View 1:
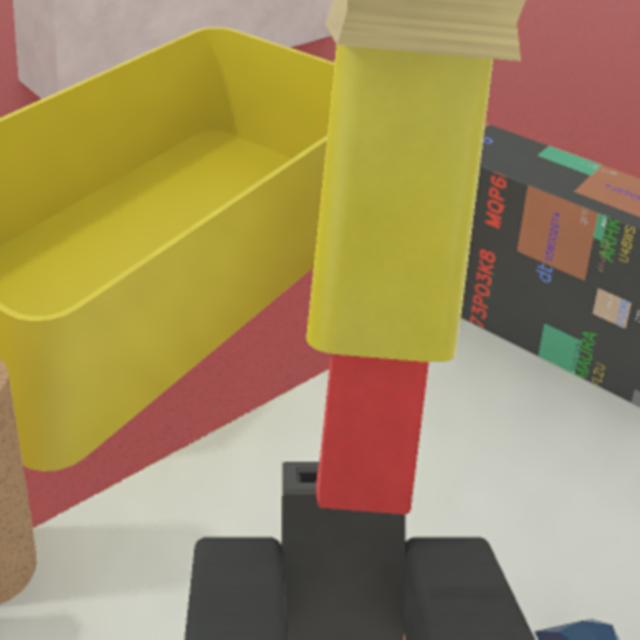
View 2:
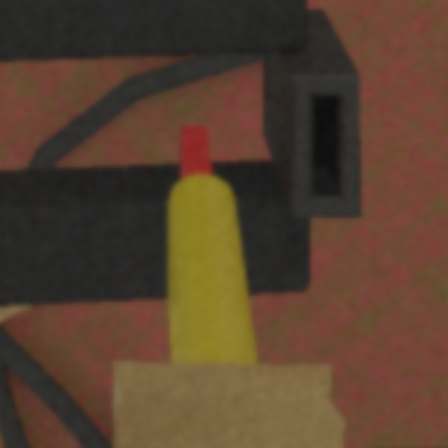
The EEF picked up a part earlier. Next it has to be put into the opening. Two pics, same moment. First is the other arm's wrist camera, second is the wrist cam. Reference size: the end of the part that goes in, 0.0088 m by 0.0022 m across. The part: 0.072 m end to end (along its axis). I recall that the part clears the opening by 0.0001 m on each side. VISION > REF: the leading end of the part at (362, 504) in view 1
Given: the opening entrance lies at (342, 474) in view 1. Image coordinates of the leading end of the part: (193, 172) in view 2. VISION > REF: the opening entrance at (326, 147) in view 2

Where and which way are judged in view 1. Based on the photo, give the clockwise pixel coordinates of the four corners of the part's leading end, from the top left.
(318, 494), (404, 501), (408, 514), (319, 507)
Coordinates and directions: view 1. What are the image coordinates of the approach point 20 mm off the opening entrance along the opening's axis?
(344, 295)
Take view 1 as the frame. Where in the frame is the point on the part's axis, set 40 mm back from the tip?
(409, 91)
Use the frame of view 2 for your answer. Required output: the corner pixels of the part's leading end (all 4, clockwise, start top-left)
(181, 125), (205, 125), (205, 218), (181, 218)
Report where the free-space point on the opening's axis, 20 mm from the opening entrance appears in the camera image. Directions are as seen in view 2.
(363, 232)
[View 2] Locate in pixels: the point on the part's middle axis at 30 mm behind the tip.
(211, 355)
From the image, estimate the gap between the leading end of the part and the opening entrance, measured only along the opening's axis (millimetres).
4 mm
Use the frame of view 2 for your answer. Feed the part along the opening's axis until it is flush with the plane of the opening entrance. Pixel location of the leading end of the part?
(190, 156)
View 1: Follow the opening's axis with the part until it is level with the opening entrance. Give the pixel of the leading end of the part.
(362, 543)
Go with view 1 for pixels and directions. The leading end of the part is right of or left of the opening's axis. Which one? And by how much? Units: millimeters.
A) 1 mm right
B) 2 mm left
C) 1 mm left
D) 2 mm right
D
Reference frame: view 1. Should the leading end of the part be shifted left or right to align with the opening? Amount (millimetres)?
left, 2 mm
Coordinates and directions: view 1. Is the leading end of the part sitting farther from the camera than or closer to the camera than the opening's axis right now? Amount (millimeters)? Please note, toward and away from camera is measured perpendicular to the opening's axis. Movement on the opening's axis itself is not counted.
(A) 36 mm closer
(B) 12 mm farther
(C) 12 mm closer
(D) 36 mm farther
C
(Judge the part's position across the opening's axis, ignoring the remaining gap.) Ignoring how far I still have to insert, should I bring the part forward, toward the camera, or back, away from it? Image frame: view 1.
I should bring it back.
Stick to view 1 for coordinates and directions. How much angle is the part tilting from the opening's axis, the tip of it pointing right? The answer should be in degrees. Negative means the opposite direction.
-5.2
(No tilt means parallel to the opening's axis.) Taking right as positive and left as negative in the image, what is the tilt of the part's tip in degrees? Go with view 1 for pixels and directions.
-5.2°
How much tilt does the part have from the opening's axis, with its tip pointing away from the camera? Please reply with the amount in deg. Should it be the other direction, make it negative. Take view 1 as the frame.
+1.1
